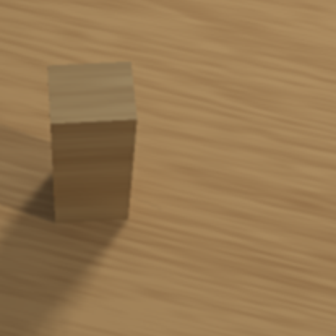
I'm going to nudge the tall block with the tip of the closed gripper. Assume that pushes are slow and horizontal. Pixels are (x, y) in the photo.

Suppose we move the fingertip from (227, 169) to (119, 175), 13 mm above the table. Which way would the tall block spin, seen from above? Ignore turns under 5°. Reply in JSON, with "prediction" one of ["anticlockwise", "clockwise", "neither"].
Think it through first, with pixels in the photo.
In the photo, it goes mostly left.
The center of mass is at (90, 147). Projected to the push's height, it's at (90, 177).
The push's line passes through the center of mass.
Pushing left, through the center of mass, slides it with almost no turn.
Answer: {"prediction": "neither"}
